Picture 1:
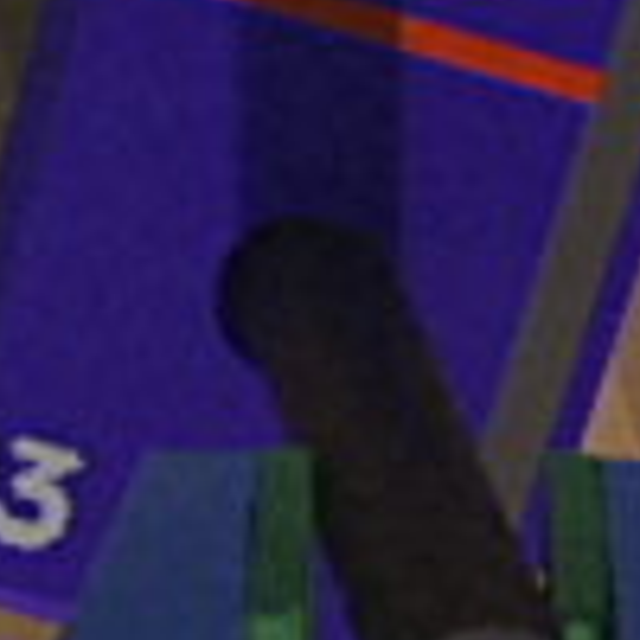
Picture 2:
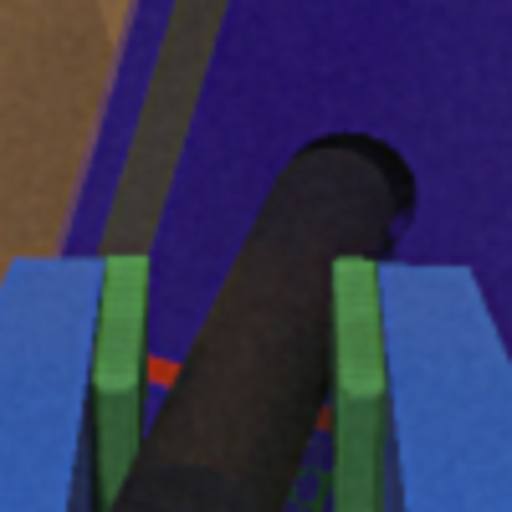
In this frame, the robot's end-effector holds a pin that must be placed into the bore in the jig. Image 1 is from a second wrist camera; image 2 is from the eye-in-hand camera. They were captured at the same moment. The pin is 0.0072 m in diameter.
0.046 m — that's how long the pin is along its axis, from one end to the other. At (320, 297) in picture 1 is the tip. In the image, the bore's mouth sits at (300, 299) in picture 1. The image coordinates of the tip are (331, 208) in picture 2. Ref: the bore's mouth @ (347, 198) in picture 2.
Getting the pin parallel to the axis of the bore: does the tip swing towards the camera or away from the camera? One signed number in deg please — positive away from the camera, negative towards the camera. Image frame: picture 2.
-1

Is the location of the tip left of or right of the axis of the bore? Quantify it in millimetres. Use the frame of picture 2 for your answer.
left, 0.9 mm

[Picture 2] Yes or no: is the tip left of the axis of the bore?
yes

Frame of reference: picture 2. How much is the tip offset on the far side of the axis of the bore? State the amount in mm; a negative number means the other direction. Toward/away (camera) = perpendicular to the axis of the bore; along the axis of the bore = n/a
0.3

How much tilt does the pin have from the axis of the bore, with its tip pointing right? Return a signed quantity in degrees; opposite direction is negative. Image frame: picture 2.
9

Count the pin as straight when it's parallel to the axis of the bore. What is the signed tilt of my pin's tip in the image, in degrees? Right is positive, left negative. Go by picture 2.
9°

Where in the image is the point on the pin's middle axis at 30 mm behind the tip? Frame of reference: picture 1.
(419, 549)

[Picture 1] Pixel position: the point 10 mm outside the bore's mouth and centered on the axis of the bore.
(292, 373)

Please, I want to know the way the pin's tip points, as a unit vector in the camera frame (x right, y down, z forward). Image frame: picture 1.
[-0.13, -0.33, 0.94]

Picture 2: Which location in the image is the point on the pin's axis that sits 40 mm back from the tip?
(209, 484)

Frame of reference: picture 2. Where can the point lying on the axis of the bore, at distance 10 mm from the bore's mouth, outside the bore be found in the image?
(351, 259)

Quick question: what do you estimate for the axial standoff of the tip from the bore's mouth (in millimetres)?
0.7 mm

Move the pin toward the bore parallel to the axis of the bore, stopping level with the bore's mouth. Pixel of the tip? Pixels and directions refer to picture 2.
(331, 204)

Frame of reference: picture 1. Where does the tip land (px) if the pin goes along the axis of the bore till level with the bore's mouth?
(320, 292)
